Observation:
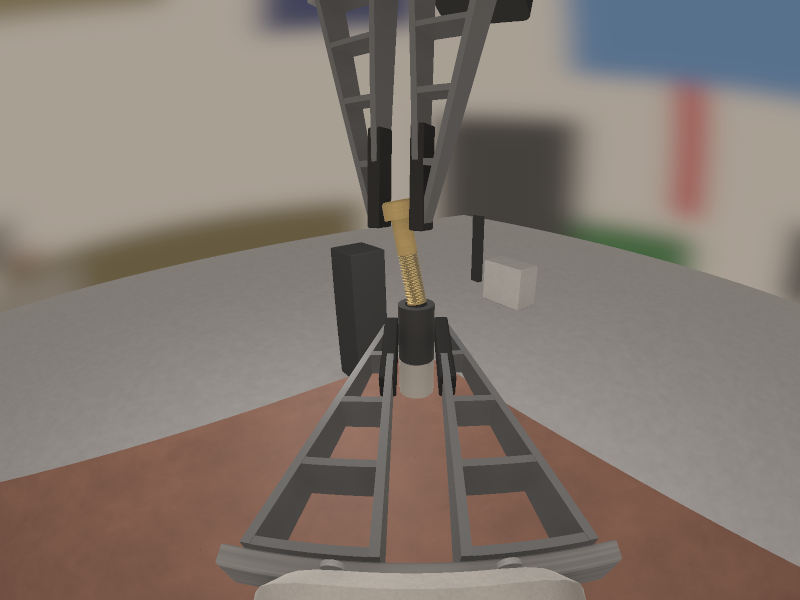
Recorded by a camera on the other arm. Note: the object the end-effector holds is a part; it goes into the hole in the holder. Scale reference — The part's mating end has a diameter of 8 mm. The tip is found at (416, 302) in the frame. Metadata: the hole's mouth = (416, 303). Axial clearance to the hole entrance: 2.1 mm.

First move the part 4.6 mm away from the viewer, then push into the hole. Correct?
Not yet. Tilt the part's rear end 10° to the right and 6° toward the viewer, pivoting on its tip. Then make that move, and push it straight in.
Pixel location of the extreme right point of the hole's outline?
(427, 303)
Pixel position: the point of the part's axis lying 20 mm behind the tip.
(407, 252)
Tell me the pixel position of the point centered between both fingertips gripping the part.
(399, 228)
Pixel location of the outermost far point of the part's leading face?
(417, 300)
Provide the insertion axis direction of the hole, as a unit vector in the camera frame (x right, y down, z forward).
[0.02, 0.94, 0.34]
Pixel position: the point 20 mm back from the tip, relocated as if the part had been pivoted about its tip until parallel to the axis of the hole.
(416, 252)
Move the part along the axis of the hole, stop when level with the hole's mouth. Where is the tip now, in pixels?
(416, 307)
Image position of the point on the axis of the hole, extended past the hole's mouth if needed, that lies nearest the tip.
(416, 298)
